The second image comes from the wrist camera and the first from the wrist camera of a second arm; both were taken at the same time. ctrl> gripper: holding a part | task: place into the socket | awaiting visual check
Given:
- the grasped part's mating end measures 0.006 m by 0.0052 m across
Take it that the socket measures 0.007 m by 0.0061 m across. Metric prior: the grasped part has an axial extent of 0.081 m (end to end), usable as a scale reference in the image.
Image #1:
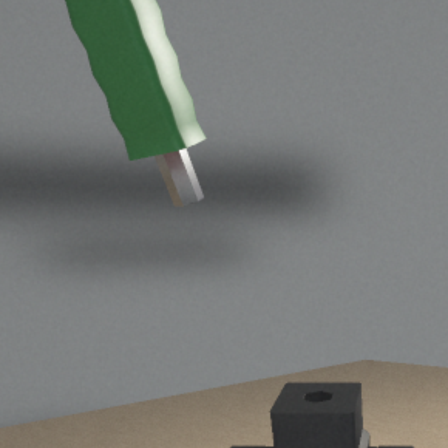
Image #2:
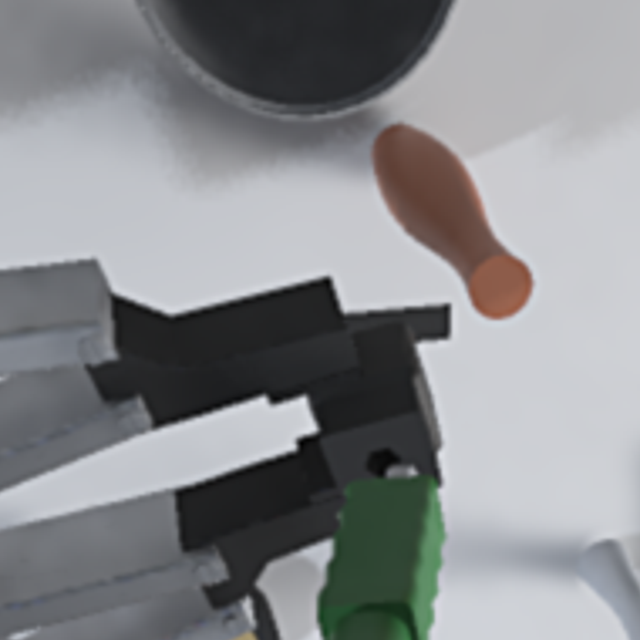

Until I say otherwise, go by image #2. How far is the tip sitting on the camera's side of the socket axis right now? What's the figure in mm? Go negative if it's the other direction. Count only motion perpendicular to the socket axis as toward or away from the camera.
24.3
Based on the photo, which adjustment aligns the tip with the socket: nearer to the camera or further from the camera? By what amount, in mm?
24.3 mm further
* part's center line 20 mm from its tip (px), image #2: (389, 551)
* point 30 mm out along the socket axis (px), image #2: (401, 570)
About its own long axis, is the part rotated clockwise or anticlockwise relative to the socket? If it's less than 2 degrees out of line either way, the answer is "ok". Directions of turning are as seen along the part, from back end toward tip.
clockwise
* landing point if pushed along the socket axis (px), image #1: (217, 386)
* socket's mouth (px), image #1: (318, 396)
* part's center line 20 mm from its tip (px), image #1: (145, 89)
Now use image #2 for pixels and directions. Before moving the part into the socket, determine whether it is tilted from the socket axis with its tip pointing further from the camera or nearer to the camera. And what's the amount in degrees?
10 degrees further
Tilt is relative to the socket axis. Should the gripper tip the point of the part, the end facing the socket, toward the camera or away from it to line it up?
Toward the camera
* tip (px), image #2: (403, 481)
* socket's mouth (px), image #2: (383, 463)
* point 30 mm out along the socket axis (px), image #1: (307, 254)
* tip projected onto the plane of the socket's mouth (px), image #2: (377, 342)
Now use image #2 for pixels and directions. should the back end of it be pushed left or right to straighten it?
right
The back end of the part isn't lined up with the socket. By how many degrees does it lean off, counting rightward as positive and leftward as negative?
-10°
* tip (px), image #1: (189, 202)
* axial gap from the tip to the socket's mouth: 39.2 mm
